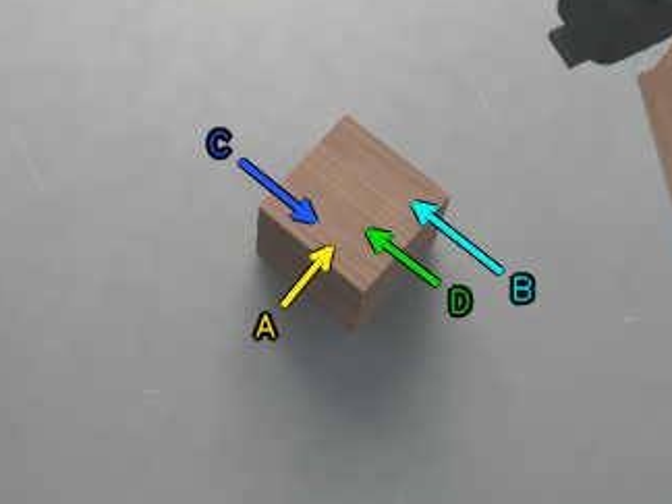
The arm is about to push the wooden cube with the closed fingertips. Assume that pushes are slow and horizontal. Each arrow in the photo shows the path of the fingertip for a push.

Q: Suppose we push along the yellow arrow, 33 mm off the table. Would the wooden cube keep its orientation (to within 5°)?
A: Yes
